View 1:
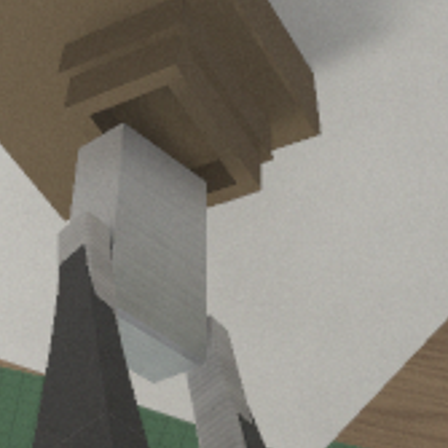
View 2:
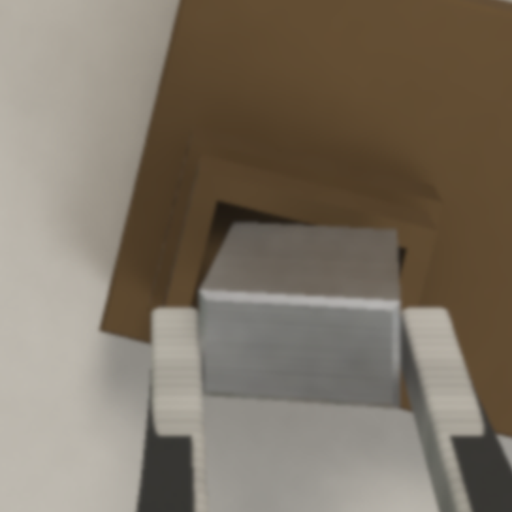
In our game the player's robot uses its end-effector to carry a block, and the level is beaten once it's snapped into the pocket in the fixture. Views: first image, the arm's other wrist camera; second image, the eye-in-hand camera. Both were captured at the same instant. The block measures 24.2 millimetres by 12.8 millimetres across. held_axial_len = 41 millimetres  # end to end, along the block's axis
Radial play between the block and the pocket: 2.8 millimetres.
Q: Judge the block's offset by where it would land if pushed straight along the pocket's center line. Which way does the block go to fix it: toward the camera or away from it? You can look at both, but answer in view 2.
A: Away from the camera, 2.9 mm.
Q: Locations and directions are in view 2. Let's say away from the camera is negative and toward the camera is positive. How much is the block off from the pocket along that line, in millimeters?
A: +2.9 mm
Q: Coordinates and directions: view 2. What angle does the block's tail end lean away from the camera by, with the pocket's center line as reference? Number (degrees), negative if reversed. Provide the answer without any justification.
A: -5
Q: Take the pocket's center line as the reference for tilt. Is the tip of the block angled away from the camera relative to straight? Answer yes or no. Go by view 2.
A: yes
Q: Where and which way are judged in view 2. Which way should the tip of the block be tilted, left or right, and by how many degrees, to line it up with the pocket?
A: Left, 6 degrees
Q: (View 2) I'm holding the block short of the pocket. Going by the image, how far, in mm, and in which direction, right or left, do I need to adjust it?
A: 2.9 mm, left
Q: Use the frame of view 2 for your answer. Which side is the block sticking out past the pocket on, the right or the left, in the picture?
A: right
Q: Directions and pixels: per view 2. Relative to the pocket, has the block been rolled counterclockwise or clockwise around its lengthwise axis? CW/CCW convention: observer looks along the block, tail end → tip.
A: Counterclockwise
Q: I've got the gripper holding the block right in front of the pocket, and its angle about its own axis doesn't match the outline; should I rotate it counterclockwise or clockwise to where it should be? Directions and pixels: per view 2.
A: Rotate it 14° clockwise.
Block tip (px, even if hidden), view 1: (143, 162)
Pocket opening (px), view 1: (163, 150)
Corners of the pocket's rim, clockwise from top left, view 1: (88, 115), (167, 84), (237, 184), (160, 209)
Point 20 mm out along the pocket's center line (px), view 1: (158, 223)
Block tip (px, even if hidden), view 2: (314, 267)
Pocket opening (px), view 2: (297, 281)
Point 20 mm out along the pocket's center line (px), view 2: (304, 330)
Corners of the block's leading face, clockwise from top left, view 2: (240, 227), (390, 234), (390, 308), (239, 300)
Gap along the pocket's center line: 3.4 mm
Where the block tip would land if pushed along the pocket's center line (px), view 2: (313, 260)
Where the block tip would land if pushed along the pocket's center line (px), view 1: (144, 150)
